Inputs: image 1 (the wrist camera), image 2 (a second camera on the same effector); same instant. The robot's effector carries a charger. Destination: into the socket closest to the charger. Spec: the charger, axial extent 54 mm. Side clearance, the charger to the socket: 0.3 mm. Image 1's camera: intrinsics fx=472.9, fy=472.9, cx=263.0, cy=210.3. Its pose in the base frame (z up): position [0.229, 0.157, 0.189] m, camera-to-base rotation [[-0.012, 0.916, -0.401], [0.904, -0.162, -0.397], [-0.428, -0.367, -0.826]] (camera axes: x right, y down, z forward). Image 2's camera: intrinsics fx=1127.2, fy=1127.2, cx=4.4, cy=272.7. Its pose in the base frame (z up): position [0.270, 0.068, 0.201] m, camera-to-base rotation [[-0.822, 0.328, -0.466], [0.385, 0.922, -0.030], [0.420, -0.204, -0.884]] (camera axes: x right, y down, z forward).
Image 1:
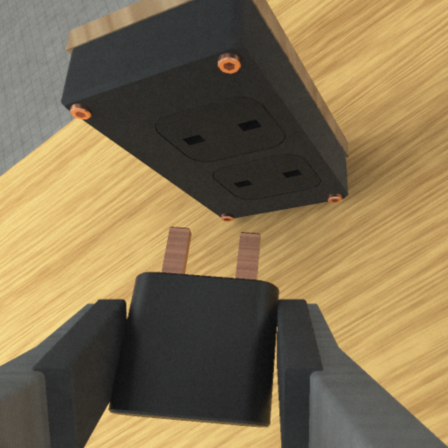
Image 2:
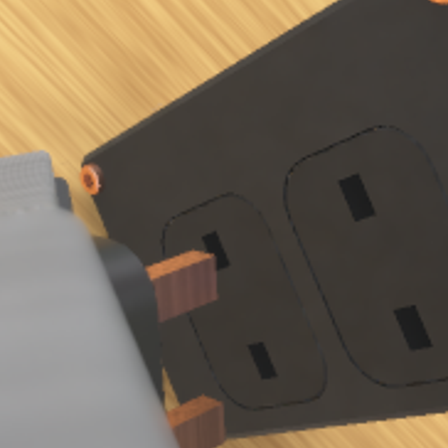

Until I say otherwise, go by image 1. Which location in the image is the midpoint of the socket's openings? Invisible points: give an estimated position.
[221, 133]
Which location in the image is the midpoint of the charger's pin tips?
[215, 231]
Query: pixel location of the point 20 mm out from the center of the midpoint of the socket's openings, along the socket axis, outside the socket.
[218, 185]
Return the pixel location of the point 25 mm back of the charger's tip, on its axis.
[205, 310]
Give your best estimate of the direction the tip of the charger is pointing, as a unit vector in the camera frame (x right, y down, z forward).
[0.08, -0.89, 0.44]
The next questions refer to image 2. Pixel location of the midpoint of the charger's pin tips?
[212, 347]
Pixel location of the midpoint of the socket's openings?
[384, 262]
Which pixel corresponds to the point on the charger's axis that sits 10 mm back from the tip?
[160, 370]
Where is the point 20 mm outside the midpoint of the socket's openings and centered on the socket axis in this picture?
[294, 306]
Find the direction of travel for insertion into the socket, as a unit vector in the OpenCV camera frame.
[0.82, -0.33, 0.47]
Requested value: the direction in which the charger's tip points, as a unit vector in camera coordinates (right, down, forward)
[0.80, -0.27, 0.53]
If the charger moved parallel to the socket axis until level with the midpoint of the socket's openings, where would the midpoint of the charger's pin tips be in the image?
[384, 263]
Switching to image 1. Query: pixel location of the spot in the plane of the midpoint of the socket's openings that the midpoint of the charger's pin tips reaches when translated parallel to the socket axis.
[221, 132]
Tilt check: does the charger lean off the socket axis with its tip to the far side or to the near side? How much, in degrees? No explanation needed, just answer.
2.4° to the far side
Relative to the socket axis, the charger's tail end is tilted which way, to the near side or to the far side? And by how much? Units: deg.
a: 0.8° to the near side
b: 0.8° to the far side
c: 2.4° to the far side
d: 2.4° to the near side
d
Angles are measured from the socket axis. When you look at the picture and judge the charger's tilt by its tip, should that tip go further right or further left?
The tip should go further left.
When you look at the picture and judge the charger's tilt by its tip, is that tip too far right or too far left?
The tip is too far right.
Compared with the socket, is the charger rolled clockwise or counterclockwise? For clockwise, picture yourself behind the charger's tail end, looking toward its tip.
Clockwise
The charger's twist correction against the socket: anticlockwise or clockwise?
The twist correction is anticlockwise.
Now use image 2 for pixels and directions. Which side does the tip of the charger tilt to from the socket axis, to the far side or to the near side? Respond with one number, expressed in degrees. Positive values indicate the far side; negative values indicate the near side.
4.5
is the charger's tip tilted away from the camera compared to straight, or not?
yes
